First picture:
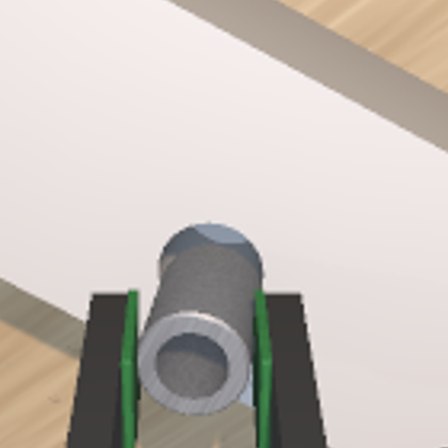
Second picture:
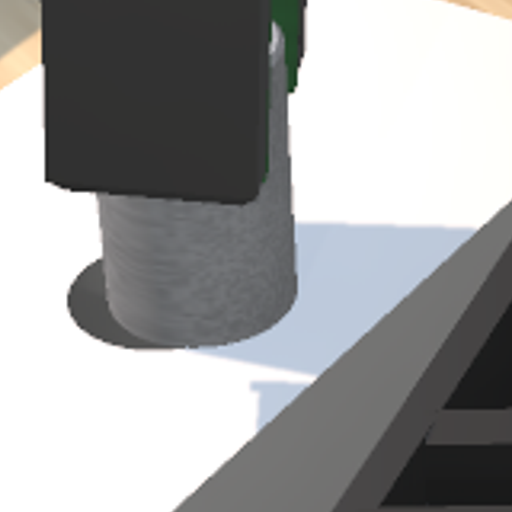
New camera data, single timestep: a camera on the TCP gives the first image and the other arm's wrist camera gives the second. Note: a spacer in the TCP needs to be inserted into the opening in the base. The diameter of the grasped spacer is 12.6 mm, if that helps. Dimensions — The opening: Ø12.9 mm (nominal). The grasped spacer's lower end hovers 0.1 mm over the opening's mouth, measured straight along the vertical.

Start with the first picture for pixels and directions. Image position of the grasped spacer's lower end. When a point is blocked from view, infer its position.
(211, 292)
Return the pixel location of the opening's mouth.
(210, 272)
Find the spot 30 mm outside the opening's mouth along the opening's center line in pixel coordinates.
(177, 396)
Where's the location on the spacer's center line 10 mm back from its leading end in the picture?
(201, 329)
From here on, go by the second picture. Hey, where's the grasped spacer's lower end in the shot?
(203, 292)
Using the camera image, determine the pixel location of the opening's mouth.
(164, 293)
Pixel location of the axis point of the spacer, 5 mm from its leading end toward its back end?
(197, 229)
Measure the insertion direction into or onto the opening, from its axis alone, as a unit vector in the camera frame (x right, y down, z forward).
[0.01, 0.81, 0.59]
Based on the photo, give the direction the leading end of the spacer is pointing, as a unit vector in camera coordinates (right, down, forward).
[0.01, 0.81, 0.59]
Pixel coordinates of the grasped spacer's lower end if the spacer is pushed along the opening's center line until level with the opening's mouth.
(203, 294)
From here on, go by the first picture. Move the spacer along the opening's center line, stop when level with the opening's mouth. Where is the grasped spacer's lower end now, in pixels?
(211, 291)
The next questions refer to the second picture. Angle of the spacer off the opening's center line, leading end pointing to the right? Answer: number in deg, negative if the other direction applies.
0
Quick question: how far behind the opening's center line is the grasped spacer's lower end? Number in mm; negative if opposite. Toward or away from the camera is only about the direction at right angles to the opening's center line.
-0.4
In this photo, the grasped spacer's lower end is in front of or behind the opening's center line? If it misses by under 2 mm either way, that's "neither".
neither
